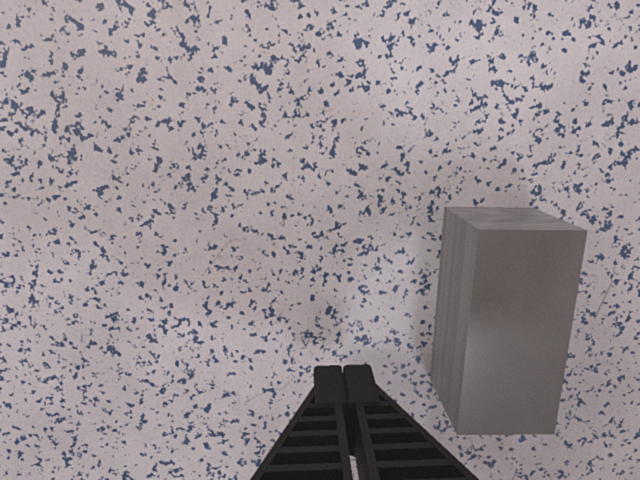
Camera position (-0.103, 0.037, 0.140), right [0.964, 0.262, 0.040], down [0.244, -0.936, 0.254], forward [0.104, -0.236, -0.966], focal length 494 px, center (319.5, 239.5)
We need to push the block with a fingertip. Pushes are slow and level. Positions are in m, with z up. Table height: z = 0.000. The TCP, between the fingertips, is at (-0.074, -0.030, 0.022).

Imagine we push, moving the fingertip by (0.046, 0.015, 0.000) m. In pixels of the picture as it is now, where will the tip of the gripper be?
(518, 377)

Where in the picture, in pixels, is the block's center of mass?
(497, 315)

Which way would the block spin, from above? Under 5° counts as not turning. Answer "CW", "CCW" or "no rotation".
CCW
